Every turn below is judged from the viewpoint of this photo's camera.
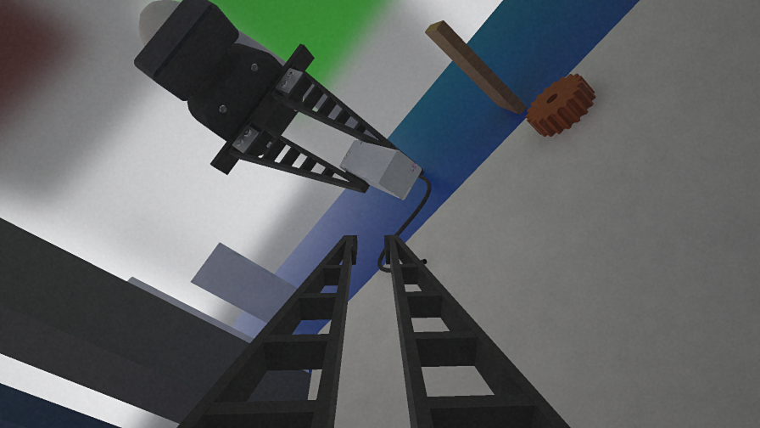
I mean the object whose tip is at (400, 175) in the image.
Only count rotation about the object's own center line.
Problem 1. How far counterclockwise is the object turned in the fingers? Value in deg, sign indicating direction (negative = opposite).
6
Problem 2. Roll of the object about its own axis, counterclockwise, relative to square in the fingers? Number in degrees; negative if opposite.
6
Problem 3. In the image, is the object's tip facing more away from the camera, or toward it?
Toward
